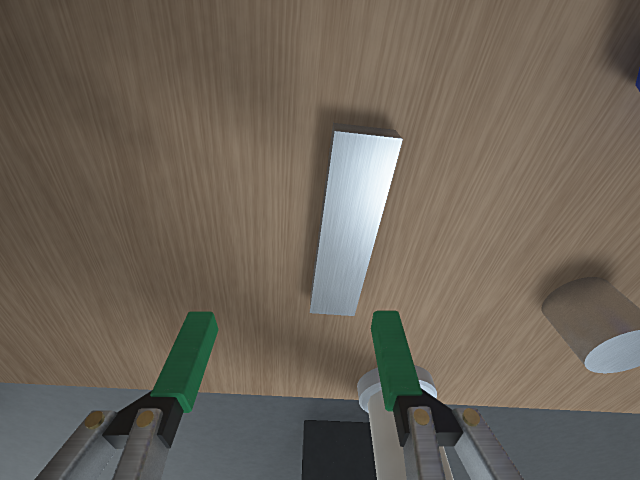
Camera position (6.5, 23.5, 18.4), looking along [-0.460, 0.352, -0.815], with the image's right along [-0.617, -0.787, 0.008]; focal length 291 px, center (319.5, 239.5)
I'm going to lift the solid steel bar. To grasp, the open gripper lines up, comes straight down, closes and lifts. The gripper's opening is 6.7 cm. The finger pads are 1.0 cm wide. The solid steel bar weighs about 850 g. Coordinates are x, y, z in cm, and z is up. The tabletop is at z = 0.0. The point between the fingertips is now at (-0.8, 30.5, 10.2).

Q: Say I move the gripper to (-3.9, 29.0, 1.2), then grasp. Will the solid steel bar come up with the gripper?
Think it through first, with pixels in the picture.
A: Open fingertips: (300, 233) and (393, 232)
Their height above the table: 1.2 cm
Way in: clear.
The fingers overlap it by 0.7 cm from their tips.
Width at the pads: 3.9 cm
Once gripped, the pads press on it about 5° from head-on.
Weight: about 850 g
Center of mass: (345, 236), 0.5 cm horizontally from the middle of where it's gripped
The pads can hold that.
Answer: Yes.

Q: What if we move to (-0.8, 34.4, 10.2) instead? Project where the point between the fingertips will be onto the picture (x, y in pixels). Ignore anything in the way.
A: (233, 353)

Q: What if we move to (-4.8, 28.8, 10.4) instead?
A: (377, 352)

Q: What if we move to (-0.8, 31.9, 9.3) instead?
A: (274, 317)

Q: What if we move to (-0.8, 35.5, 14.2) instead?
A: (188, 457)

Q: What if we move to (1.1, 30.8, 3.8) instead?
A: (276, 217)

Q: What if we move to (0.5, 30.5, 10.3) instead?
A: (273, 306)

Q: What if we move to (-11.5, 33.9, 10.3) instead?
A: (364, 428)

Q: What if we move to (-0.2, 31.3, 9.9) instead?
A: (272, 314)
